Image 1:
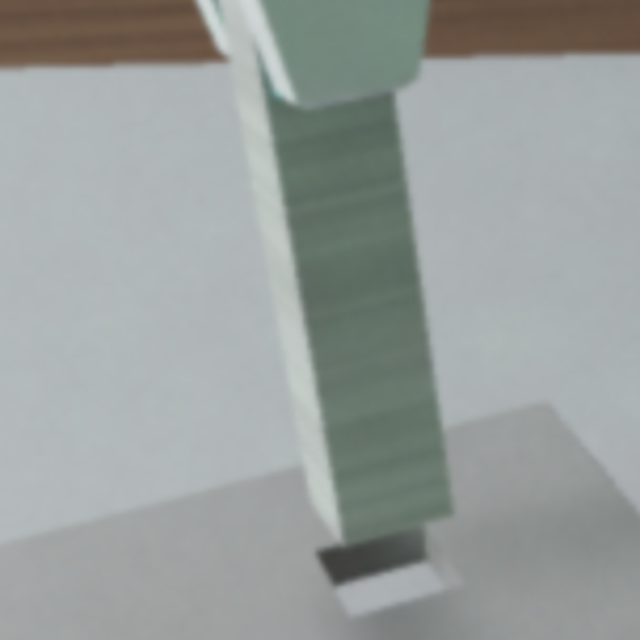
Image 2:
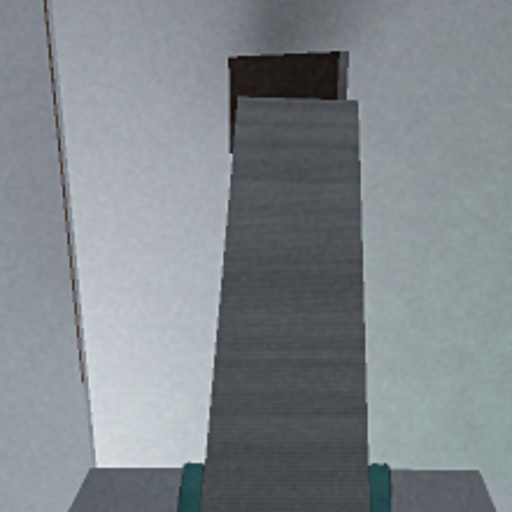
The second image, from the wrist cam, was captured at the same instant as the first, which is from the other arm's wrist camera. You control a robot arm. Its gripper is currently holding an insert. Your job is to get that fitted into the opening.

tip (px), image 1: [381, 508]
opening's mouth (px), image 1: [387, 567]
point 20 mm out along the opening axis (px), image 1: [363, 348]
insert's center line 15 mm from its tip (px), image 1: [352, 328]
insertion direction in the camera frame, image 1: [0.07, 0.80, 0.59]
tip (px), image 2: [297, 146]
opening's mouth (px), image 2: [288, 102]
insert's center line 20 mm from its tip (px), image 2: [291, 335]
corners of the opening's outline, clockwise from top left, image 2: [228, 56], [349, 50], [344, 145], [229, 153]
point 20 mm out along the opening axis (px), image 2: [326, 273]
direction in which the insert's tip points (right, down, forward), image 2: [-0.06, -0.60, 0.80]
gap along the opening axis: 5.7 mm
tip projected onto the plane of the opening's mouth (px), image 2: [287, 102]
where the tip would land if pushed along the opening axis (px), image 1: [388, 566]

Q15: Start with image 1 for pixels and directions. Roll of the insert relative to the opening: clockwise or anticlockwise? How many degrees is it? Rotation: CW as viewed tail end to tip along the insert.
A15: 0°

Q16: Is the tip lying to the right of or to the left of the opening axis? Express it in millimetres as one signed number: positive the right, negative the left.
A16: 0.0

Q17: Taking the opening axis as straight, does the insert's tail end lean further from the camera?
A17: yes

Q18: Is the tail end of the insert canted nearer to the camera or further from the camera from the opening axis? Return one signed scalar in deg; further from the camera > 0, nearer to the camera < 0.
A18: 8

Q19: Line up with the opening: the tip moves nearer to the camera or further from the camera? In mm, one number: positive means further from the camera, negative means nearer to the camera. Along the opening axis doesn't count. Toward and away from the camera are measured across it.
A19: -0.1

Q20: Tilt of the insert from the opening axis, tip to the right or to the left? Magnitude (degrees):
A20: right, 3°

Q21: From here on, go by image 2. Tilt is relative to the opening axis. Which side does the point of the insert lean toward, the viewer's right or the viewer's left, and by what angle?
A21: The viewer's right, 9°

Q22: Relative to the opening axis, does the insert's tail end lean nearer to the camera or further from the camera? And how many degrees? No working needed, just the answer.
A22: nearer, 1°

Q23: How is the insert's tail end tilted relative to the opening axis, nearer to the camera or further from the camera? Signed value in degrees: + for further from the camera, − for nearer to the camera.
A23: -1
